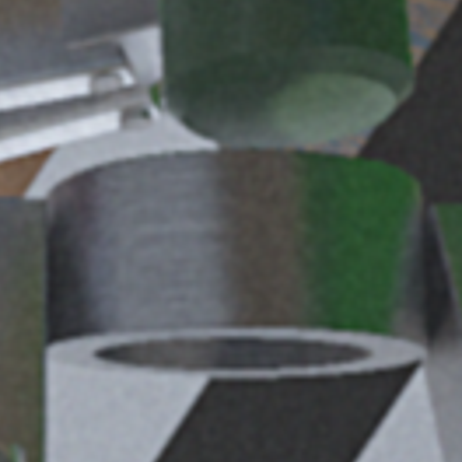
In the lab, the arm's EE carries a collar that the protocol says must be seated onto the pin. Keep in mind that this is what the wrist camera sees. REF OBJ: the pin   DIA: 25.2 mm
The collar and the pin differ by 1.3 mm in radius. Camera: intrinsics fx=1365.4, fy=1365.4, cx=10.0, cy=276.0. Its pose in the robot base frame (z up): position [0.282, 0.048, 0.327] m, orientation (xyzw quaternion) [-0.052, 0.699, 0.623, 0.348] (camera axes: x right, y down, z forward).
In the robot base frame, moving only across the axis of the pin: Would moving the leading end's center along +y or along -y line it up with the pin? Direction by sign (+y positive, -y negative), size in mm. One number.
-1.4
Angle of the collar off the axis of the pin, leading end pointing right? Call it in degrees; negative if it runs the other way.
+2.6
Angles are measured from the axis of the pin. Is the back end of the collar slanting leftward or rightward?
It slants leftward.
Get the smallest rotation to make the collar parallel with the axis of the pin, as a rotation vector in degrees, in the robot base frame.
[2, -3, 2]
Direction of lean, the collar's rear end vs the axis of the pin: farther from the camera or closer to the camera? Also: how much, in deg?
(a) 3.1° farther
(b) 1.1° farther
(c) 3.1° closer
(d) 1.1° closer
a
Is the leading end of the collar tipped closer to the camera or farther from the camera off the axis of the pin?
closer
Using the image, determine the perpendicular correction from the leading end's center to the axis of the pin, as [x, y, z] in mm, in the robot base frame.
[-5.4, -1.4, -4.1]
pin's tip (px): (287, 113)
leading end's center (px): (229, 197)
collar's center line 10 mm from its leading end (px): (230, 293)
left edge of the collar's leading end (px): (47, 202)
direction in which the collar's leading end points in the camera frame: [0.02, -0.98, 0.18]
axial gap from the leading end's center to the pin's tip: 7.6 mm
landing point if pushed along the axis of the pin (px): (225, 126)
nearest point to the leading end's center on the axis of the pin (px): (292, 185)
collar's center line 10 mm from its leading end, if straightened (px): (234, 292)
